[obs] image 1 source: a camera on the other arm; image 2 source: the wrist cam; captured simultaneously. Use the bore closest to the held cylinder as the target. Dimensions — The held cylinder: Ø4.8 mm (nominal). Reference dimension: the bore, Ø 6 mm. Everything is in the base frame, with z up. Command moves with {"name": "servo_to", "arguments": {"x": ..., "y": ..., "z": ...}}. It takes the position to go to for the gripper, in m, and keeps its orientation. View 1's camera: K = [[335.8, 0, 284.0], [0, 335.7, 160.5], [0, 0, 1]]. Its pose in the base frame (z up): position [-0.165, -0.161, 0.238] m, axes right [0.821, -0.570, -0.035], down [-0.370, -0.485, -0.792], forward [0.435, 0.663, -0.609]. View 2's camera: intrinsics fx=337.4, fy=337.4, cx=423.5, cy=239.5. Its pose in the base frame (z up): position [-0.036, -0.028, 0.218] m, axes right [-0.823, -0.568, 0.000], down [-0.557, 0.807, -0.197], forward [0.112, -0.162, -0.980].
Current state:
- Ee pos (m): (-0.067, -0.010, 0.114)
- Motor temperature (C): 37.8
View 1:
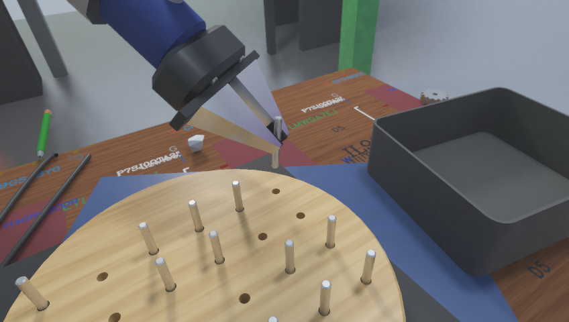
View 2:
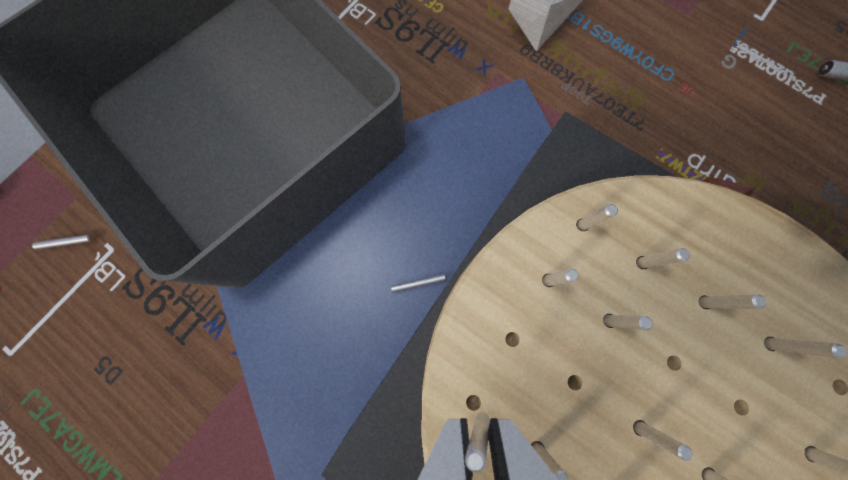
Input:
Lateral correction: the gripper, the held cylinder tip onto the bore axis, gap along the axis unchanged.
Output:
{"name": "servo_to", "arguments": {"x": -0.067, "y": -0.010, "z": 0.114}}
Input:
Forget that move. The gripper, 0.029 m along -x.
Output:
{"name": "servo_to", "arguments": {"x": -0.096, "y": -0.010, "z": 0.114}}
